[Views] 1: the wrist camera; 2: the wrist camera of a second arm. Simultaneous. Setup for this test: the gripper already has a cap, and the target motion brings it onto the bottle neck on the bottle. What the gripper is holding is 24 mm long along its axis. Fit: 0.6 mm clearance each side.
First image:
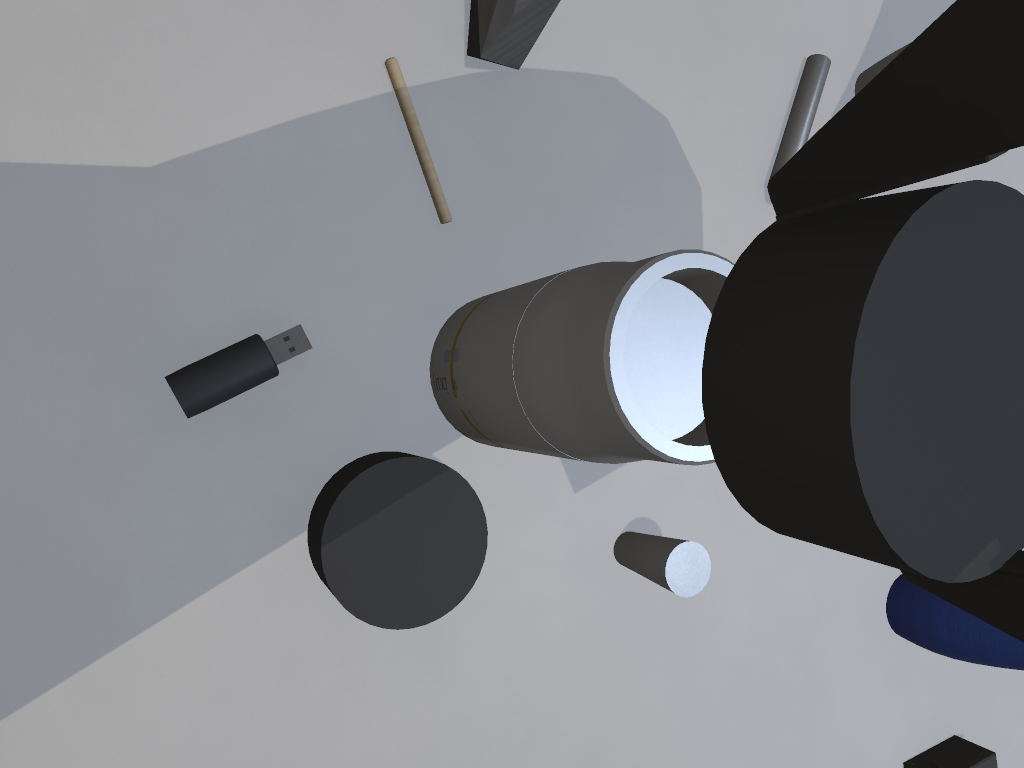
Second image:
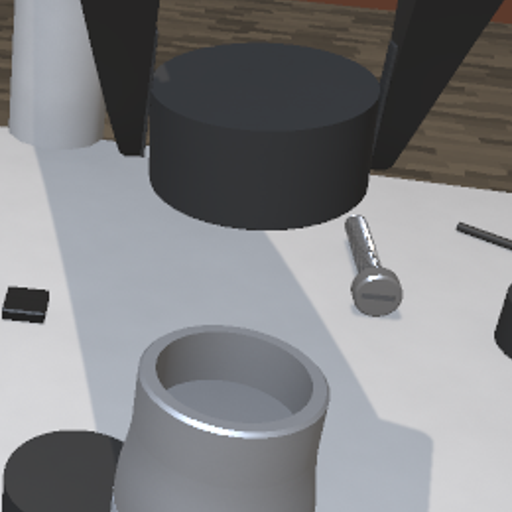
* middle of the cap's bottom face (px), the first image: [824, 374]
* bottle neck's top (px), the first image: [699, 357]
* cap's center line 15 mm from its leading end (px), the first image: [916, 380]
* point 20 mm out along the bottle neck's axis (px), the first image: [764, 352]
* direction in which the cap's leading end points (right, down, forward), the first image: [-0.49, -0.06, 0.87]
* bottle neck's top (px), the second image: [233, 374]
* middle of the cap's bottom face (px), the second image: [256, 177]
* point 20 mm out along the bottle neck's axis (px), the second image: [245, 306]
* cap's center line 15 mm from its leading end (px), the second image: [260, 119]
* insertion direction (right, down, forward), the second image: [-0.06, 0.87, 0.48]
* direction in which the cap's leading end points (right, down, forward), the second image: [0.04, 0.85, 0.53]
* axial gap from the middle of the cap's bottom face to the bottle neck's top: 47.7 mm
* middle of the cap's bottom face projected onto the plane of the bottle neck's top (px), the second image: [228, 343]
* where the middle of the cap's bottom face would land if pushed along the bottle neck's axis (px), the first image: [649, 379]
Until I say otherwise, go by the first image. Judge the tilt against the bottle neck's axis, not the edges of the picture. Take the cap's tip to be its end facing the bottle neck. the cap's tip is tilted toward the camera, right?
yes
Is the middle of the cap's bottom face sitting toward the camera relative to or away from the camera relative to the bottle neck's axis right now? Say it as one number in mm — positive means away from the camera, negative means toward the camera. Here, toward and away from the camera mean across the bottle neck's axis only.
-13.3
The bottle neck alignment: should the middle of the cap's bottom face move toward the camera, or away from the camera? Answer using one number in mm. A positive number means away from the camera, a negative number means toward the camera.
13.3
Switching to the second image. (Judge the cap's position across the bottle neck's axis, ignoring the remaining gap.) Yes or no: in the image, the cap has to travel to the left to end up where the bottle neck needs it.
No
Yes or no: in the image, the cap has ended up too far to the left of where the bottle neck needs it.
Yes
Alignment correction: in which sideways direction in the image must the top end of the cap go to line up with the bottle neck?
Right
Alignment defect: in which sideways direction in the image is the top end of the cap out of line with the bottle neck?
Left
